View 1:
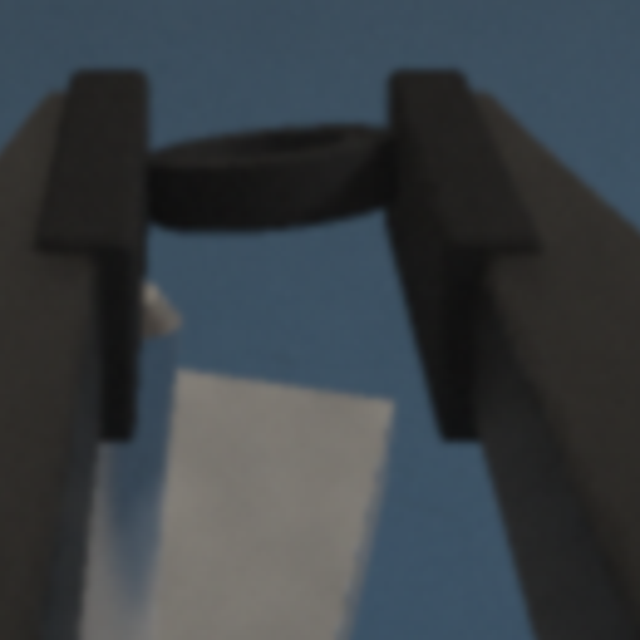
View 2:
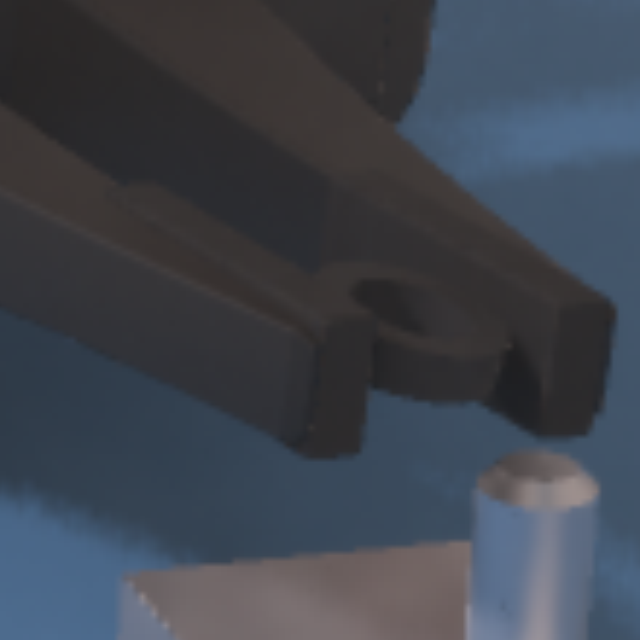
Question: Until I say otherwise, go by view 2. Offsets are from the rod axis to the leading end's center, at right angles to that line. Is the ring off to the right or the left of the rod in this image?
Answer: The left
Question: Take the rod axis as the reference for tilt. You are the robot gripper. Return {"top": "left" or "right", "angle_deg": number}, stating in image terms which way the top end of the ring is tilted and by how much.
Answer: {"top": "right", "angle_deg": 14}
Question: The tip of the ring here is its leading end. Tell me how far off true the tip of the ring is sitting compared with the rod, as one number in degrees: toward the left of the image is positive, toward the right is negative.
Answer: 14°
